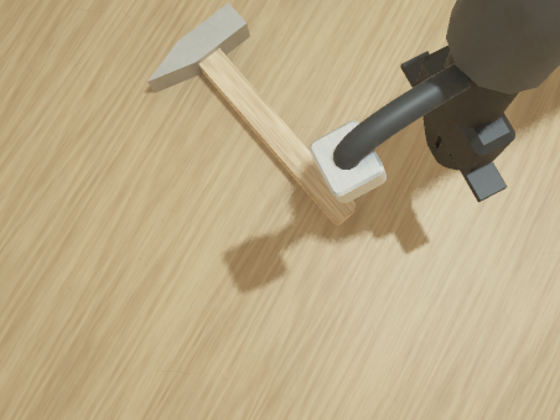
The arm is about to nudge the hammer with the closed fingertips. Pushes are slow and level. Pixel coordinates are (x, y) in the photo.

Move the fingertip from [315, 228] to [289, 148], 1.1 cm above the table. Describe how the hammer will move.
It slides, and turns counterclockwise by about 10° (seen from above).
